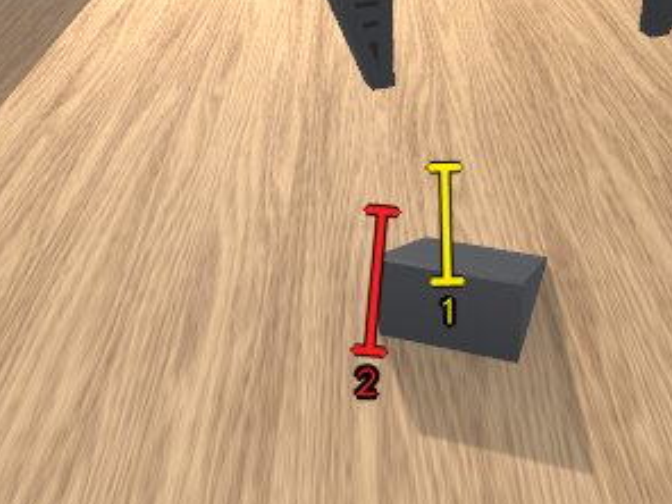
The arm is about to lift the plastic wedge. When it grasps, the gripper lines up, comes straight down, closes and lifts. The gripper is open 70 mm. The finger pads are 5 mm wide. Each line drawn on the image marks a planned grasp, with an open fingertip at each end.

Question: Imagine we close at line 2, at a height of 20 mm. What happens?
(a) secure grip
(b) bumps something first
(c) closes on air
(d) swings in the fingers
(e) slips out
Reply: e
